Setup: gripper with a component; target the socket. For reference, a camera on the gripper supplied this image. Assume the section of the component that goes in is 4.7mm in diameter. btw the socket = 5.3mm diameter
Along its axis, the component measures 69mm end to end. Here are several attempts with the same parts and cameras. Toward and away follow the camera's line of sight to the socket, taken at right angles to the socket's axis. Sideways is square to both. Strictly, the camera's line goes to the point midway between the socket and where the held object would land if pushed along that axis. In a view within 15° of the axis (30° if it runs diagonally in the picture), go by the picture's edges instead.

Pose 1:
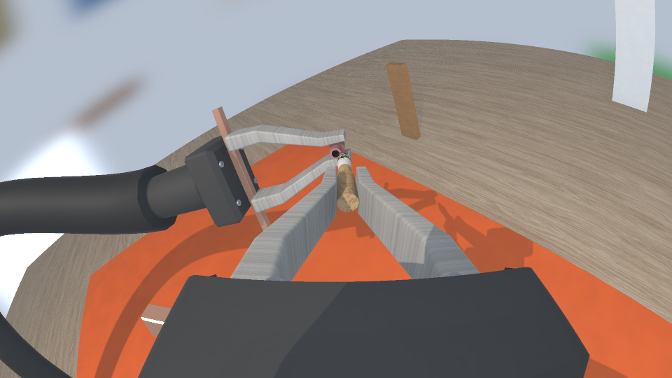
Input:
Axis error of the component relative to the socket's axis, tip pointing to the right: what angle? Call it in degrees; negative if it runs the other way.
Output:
-4
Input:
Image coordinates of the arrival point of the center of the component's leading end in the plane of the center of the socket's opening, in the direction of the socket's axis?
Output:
x=344, y=148

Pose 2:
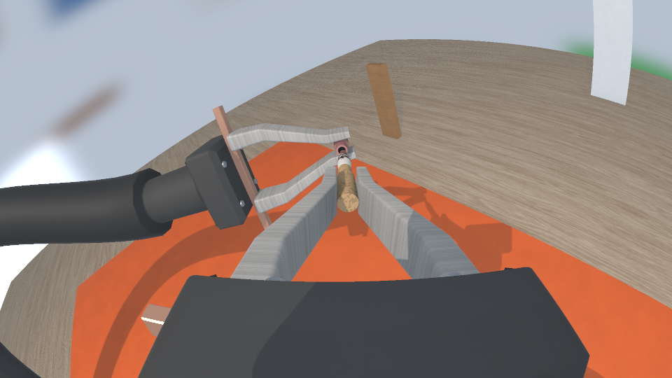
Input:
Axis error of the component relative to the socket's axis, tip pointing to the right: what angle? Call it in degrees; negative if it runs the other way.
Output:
0
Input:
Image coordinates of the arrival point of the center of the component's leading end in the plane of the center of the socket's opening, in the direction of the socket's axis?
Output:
x=342, y=148

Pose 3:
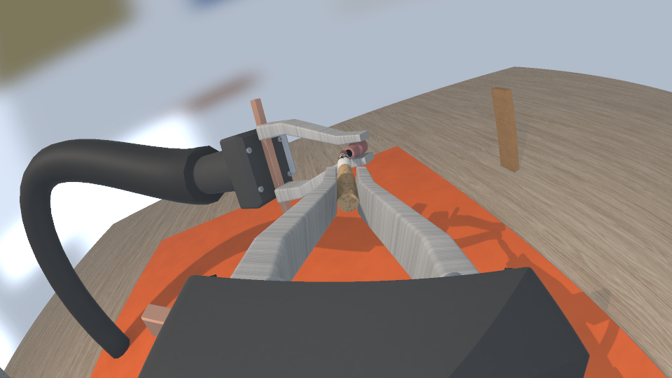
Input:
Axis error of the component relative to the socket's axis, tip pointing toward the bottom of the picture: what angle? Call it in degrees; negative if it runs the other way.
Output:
-17
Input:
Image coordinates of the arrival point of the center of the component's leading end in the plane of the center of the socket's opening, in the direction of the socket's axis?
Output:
x=345, y=152

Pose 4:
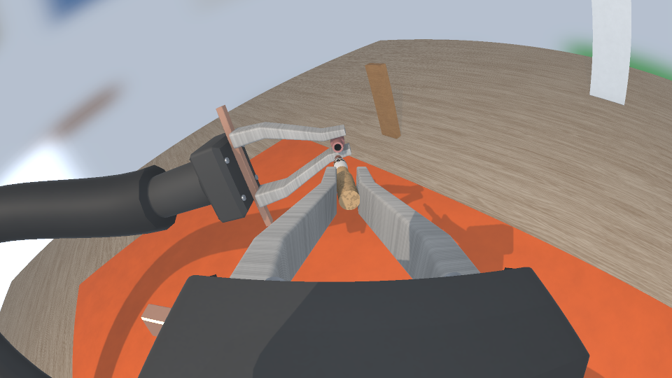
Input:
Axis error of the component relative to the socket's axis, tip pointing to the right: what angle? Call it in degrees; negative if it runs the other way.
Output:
-4
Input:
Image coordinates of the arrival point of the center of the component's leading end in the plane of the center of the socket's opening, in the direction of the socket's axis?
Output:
x=337, y=147

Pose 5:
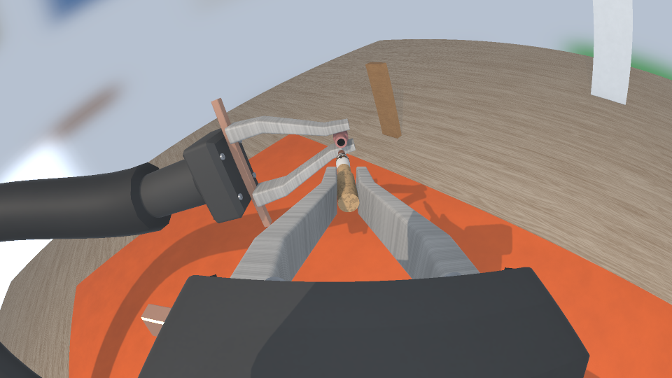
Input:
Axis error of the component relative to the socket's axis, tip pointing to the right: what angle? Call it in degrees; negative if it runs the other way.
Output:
-1
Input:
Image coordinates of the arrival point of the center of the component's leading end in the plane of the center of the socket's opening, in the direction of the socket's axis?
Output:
x=341, y=148

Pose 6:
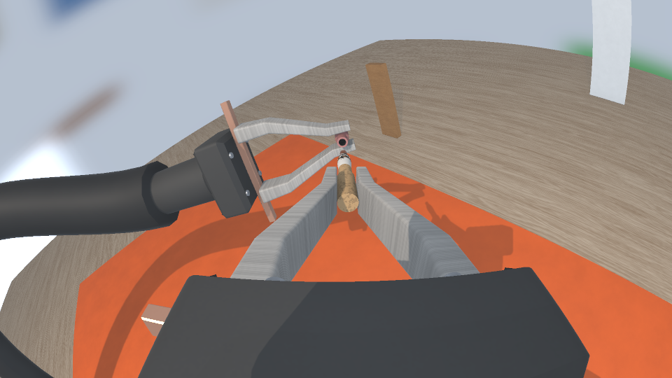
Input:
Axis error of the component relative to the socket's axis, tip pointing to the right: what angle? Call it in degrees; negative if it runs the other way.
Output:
0
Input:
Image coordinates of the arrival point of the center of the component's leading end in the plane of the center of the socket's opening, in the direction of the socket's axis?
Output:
x=342, y=142

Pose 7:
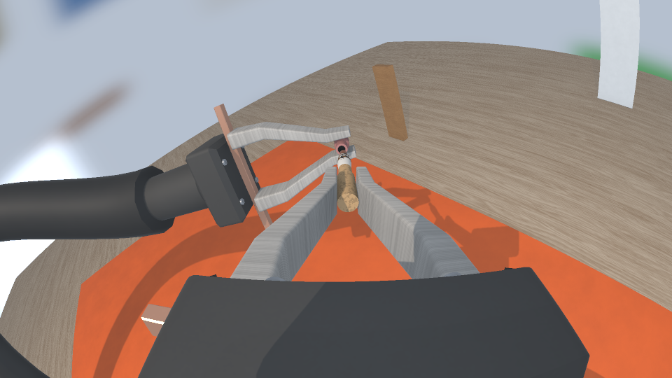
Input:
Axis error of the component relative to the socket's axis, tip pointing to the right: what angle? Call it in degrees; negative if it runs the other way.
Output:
-1
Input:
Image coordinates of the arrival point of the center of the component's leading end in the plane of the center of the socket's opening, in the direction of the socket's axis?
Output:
x=343, y=148

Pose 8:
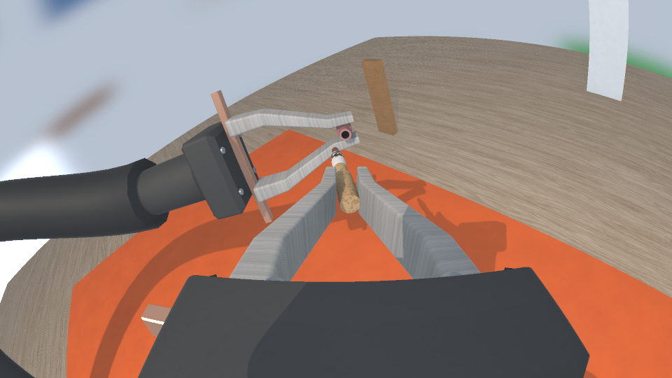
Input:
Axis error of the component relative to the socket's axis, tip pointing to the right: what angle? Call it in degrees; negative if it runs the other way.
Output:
-4
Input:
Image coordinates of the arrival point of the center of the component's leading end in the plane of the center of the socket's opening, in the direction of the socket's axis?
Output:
x=334, y=146
